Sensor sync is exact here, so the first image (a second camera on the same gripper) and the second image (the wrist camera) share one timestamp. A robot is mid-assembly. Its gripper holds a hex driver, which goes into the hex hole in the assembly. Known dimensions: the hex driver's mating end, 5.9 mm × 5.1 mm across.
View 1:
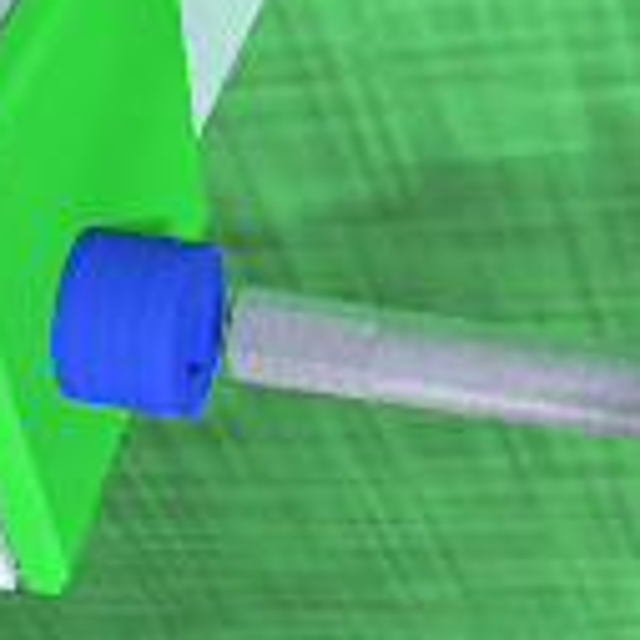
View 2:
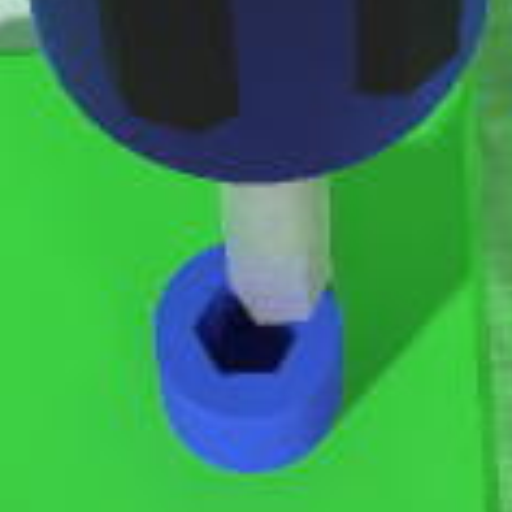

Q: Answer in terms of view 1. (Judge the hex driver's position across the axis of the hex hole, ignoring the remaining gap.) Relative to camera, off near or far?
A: Far

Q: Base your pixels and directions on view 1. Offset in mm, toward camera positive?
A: -3 mm

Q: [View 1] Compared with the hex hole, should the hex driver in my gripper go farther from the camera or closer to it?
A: It should go closer to the camera.
